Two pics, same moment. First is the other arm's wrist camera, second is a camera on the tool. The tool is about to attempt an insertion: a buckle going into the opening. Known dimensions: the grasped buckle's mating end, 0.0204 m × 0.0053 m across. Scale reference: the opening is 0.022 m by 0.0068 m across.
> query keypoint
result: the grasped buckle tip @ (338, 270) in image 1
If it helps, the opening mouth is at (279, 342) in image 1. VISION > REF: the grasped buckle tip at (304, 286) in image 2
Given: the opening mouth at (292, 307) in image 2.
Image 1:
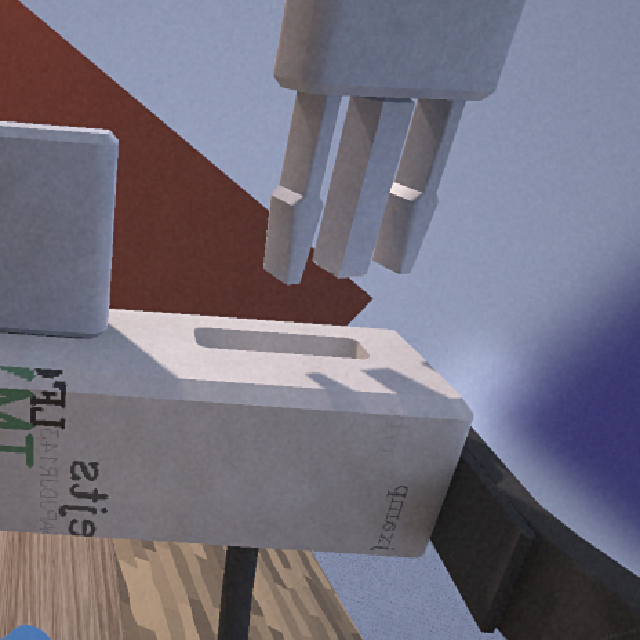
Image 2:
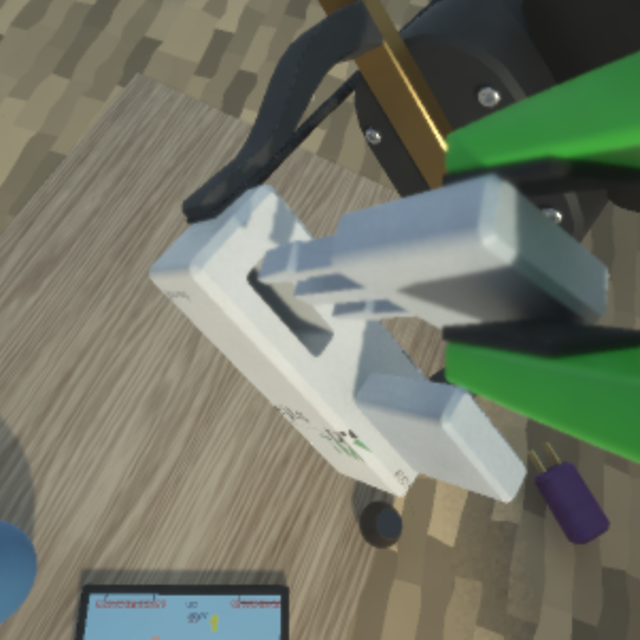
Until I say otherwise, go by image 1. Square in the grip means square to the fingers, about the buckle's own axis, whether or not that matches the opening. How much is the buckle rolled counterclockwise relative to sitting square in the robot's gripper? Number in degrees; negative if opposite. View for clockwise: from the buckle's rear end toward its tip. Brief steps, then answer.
Across its tip, its midline runs from (273, 276) to (397, 265)
Square in the fingers, that would run from (298, 288) to (372, 255)
So it's rolled about 24° clockwise
Final answer: -24
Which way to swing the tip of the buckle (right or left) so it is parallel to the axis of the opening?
right
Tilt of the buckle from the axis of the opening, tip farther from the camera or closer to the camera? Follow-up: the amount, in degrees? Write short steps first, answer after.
If it were straight, the buckle would be seen about 76° from end-on
It's seen about 71° from end-on
Its rear end leans 76 - 71 = 5° closer to the camera, so its tip points farther from the camera
Final answer: farther, 5°
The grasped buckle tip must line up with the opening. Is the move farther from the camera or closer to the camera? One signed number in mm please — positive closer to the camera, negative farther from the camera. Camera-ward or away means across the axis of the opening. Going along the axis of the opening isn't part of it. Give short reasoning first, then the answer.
Image 1: tip at (338, 270), opening at (279, 342)
Image 2: tip at (304, 286), opening at (292, 307)
Let g be the gap along the axis, d the offset away from image 1's camera, and s the offset to the right in image 1
s ≈ 5.1 mm
In image 1 it looks 9.8 mm out along the axis: 0.93 g + 0.37 d - 0.01 s = 9.8
In image 2 it looks 2.0 mm out along the axis: 0.56 g - 0.72 d - 0.42 s = 2.0
Solving: g = 9.8 mm, d = 1.9 mm
Final answer: +1.9
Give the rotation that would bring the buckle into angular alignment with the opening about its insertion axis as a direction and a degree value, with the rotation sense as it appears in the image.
clockwise 22 deg
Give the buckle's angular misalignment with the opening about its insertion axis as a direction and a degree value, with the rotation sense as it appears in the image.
anticlockwise 22 deg
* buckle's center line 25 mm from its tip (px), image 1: (397, 38)
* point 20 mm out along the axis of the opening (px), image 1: (310, 182)
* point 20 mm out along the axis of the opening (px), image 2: (363, 308)
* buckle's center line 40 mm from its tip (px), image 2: (526, 257)
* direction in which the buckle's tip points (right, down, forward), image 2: [-0.59, 0.12, 0.80]
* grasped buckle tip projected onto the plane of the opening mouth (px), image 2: (273, 287)
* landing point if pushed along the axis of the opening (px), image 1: (321, 344)
